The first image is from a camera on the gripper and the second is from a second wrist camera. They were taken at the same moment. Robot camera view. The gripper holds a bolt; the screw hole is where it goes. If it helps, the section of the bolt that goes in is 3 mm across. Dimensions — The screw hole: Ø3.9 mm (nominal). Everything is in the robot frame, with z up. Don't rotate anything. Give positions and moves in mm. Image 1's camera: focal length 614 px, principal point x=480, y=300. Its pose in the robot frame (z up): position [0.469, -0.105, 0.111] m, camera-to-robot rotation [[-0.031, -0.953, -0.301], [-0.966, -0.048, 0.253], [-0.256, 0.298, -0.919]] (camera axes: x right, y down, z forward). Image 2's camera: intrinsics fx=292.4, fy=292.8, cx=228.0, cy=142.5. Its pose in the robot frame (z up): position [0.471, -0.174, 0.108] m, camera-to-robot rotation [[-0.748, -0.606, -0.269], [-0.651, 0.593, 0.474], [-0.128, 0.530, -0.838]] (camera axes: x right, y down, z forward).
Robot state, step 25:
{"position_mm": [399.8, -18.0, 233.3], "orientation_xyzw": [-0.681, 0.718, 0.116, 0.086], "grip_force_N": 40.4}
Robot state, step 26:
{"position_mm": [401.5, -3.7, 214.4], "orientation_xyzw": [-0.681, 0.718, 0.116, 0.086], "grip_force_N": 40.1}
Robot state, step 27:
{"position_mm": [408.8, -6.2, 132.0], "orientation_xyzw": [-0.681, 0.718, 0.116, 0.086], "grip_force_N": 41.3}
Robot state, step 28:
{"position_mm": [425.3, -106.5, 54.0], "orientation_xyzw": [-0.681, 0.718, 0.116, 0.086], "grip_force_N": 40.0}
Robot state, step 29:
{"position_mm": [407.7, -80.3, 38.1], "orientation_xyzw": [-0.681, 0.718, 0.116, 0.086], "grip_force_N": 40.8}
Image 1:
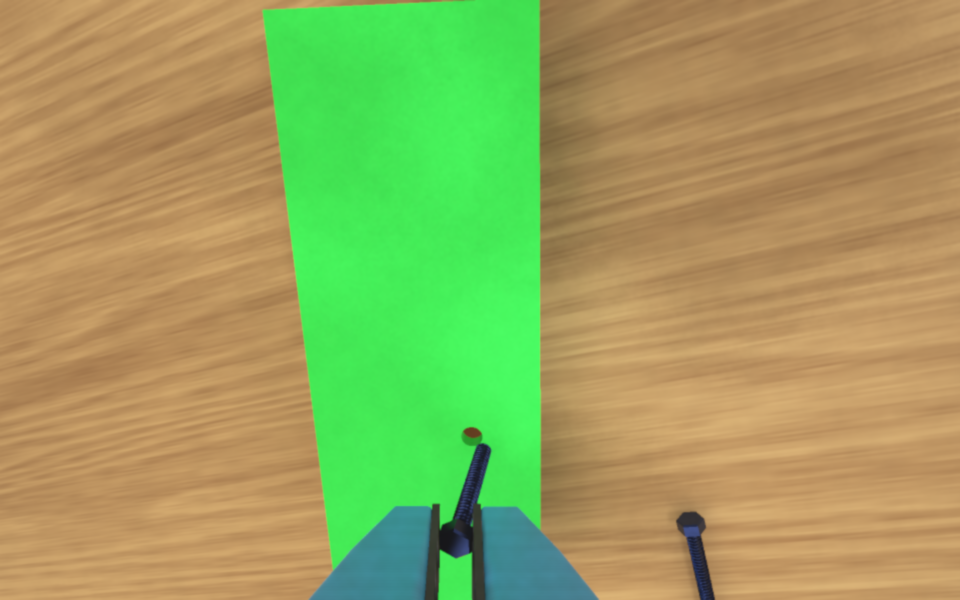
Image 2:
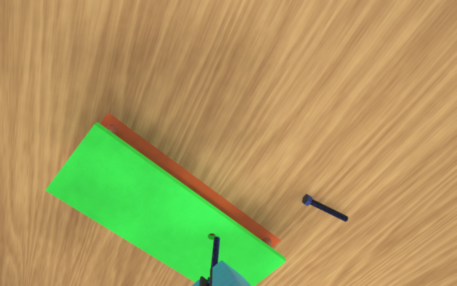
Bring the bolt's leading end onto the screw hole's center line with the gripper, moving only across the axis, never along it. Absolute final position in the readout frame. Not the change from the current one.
[409.1, -78.2, 38.5]
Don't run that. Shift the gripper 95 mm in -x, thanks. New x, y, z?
[312.7, -80.3, 38.1]
